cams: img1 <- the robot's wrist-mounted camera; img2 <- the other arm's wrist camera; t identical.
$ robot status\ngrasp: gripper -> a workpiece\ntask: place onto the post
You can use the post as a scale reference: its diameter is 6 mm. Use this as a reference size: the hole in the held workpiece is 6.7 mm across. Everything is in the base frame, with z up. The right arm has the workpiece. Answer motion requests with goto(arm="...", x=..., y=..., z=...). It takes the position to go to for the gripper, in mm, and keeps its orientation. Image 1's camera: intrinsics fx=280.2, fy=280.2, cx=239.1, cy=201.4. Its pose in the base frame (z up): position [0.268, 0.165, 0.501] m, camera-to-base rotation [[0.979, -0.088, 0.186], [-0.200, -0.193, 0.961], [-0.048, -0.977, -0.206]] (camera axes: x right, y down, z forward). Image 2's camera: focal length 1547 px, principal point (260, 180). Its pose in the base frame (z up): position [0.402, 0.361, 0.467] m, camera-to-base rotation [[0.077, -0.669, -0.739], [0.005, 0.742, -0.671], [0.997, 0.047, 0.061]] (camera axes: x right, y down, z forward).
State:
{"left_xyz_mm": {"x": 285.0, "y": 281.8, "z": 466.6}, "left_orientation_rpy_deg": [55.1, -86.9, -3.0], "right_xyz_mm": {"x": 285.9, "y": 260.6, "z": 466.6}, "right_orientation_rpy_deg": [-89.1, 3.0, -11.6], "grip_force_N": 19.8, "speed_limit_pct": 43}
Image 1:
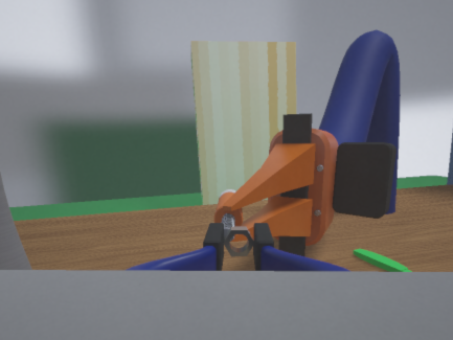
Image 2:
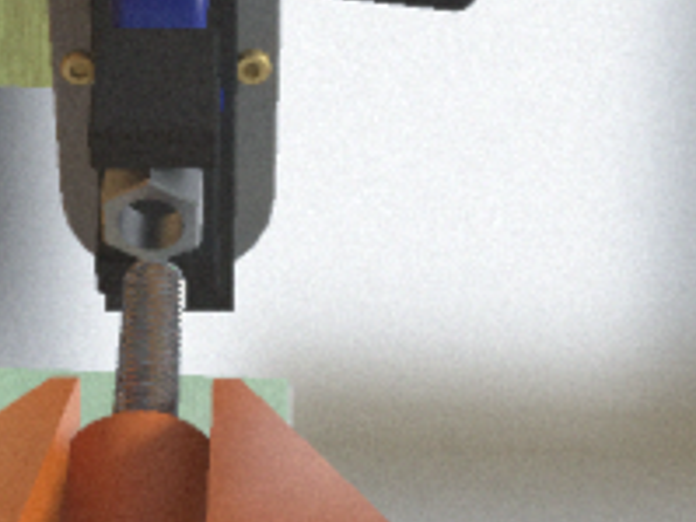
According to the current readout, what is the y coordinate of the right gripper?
260.6
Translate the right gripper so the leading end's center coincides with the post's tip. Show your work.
Now at {"x": 285.9, "y": 260.6, "z": 466.6}
Move by {"x": -3.6, "y": 4.1, "z": 0.6}
x: 285.9 - 3.6 = 282.3
y: 260.6 + 4.1 = 264.7
z: 466.6 + 0.6 = 467.2
Final answer: goto(arm="right", x=282.3, y=264.7, z=467.2)
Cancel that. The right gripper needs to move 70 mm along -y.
goto(arm="right", x=285.9, y=190.6, z=466.6)
